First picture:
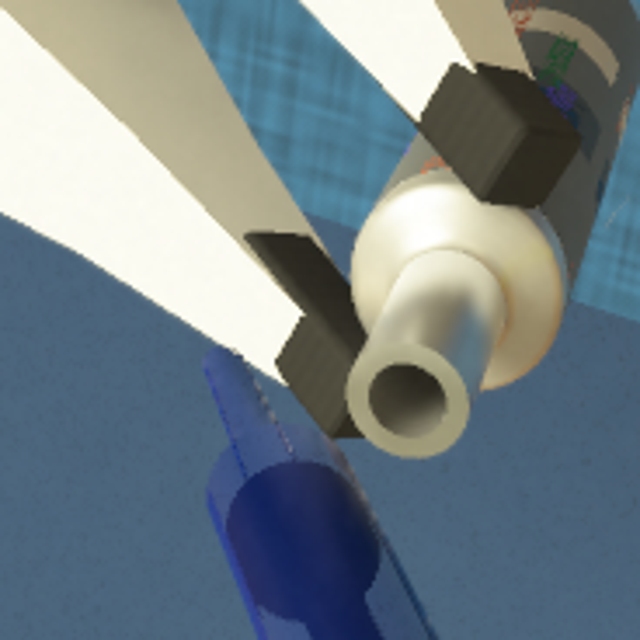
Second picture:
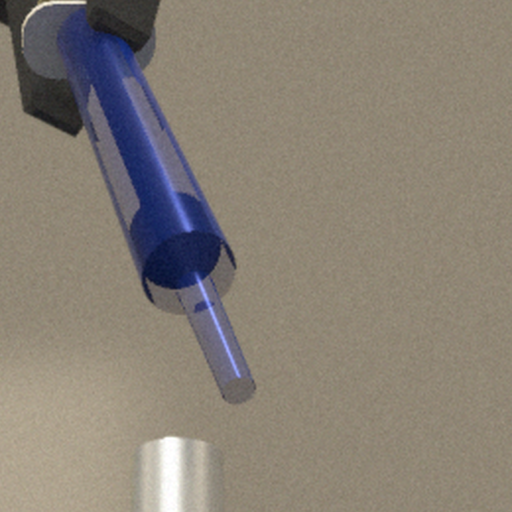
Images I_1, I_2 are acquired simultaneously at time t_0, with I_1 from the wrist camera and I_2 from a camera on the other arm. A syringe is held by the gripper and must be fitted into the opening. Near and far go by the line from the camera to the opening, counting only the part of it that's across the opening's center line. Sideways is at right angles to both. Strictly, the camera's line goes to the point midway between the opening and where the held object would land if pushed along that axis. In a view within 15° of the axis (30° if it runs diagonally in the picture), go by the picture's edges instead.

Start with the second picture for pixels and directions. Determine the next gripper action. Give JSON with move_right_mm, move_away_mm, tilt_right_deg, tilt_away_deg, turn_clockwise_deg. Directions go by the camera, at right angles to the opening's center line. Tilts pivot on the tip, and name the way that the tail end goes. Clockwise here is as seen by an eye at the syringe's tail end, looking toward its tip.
{"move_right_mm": -6.9, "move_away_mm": 14.7, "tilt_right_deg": 13, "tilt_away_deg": -23, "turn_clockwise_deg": 0}
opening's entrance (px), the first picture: (407, 401)
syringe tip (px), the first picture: (224, 365)
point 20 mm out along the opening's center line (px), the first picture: (359, 509)
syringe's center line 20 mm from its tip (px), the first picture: (272, 472)
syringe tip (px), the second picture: (239, 390)
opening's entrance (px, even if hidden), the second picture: (177, 458)
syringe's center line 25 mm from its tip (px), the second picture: (185, 266)
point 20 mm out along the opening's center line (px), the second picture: (177, 313)
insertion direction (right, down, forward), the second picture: [0.00, 0.91, -0.42]
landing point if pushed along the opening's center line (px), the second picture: (239, 398)
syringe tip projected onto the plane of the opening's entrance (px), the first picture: (226, 360)
